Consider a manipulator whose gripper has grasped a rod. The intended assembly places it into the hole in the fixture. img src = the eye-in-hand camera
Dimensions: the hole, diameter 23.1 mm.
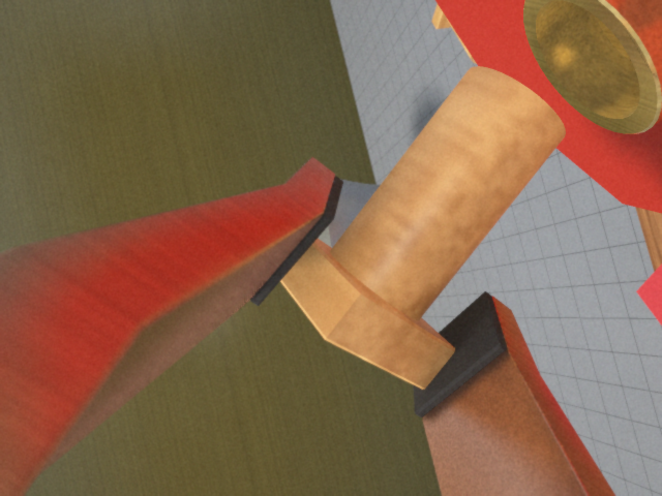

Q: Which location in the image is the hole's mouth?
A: [583, 62]

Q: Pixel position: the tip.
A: [514, 104]

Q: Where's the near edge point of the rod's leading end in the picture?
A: [532, 90]

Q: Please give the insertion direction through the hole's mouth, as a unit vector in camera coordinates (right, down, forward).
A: [0.79, -0.61, -0.08]

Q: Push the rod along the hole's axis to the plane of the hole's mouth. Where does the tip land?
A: [570, 61]

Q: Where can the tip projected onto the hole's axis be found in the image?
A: [525, 107]

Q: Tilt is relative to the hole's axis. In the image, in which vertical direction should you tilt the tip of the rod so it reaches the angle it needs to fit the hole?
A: Down

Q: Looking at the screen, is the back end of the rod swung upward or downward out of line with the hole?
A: downward

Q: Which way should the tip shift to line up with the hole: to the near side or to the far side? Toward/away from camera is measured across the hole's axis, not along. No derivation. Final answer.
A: Near side

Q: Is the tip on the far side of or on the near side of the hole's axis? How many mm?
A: Far side, 3 mm

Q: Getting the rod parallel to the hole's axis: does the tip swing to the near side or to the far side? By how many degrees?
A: Far side, 1 degree

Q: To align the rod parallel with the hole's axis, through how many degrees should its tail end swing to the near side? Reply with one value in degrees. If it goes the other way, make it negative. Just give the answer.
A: +1

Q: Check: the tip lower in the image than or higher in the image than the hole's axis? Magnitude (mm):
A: Higher, 2 mm

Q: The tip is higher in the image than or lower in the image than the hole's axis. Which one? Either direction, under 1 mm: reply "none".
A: Higher
